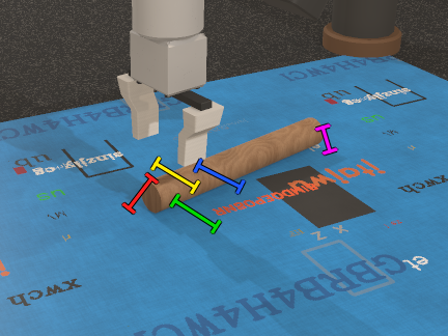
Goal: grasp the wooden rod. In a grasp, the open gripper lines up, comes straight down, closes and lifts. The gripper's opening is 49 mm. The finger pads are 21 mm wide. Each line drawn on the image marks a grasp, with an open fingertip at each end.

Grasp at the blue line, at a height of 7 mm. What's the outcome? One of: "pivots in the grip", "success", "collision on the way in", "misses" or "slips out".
success
